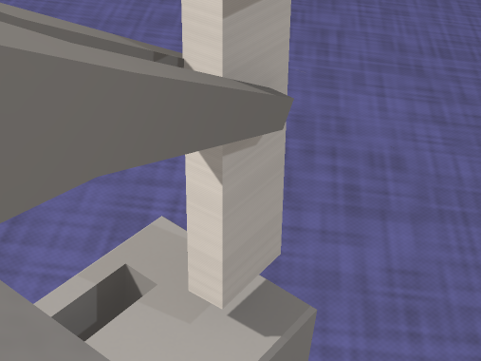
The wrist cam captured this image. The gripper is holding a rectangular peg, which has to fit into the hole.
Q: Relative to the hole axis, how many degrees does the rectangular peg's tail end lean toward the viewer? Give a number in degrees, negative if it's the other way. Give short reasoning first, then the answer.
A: Tip at x=236, y=271
50 mm back along its center line: x=238, y=40
If it were straight, that would be at x=260, y=45
The difference has a component of 4.8 px away from the viewer
At about 2.69 px/mm, that's 4.8 / 2.69 = 1.8 mm
Its tail end leans asin(1.8 / 50) = 2° that way, so its tip points toward the viewer
Answer: -2

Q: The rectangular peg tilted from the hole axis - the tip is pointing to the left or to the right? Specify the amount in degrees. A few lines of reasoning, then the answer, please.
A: Tip at x=236, y=271
50 mm back along its center line: x=238, y=40
If it were straight, that would be at x=260, y=45
The difference has a component of 21.9 px to the left
At about 5.93 px/mm, that's 21.9 / 5.93 = 3.7 mm
Its tail end leans asin(3.7 / 50) = 4° that way, so its tip points to the right
Answer: 4° right

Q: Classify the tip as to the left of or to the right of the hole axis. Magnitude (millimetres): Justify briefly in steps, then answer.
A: Tip at x=236, y=271, hole at x=104, y=301
Gap along the axis ≈ 6.9 mm
Pushed straight in, it lands at x=233, y=297
Its miss has a component of 128.3 px to the right
Scale that way ≈ 5.1 px/mm
Offset = 128.3 / 5.1 = 25.2 mm
Answer: 25.2 mm right

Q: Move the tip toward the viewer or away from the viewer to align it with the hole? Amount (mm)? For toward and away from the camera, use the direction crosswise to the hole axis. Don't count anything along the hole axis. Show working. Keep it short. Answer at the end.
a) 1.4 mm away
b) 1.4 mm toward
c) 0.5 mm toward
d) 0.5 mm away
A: Tip at x=236, y=271, hole at x=104, y=301
Gap along the axis ≈ 6.9 mm
Pushed straight in, it lands at x=233, y=297
Its miss has a component of 5.4 px away from the viewer
Scale that way ≈ 3.79 px/mm
Offset = 5.4 / 3.79 = 1.4 mm
Answer: b
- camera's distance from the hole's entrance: 16.0 cm
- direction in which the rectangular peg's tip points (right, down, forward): [-0.04, 0.90, 0.42]
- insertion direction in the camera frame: [-0.11, 0.89, 0.45]
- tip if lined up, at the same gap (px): x=104, y=274
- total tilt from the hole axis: 5°
